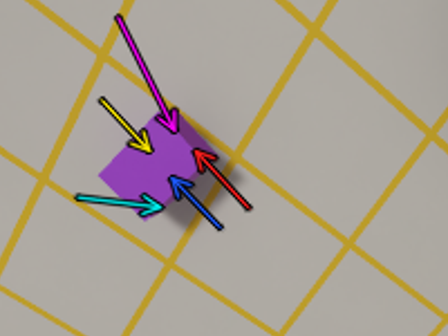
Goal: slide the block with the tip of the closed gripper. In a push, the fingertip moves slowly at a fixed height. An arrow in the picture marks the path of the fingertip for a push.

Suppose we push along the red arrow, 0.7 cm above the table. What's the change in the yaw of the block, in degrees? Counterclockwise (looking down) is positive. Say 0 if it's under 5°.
34
